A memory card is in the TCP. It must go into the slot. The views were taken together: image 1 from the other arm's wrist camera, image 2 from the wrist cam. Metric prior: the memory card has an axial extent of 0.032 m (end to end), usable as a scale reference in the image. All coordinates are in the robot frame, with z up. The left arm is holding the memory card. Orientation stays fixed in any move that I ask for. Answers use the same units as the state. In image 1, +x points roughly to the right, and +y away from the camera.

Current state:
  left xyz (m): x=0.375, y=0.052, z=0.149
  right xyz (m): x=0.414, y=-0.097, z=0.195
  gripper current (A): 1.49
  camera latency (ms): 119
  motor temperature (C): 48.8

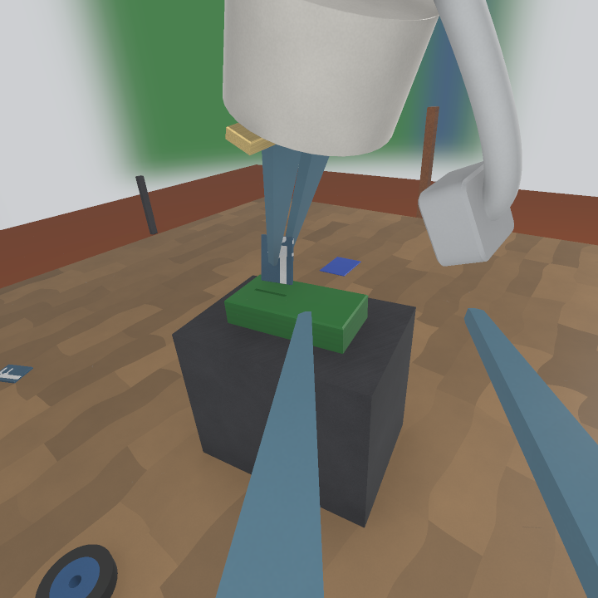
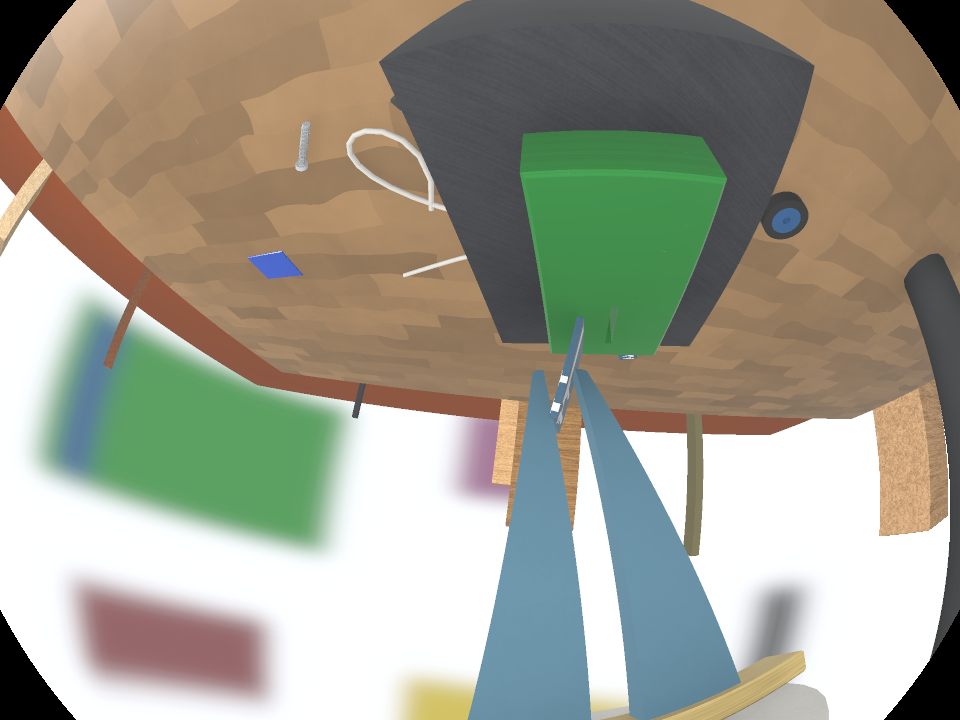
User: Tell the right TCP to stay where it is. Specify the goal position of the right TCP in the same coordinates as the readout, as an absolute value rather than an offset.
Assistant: x=0.414, y=-0.097, z=0.195
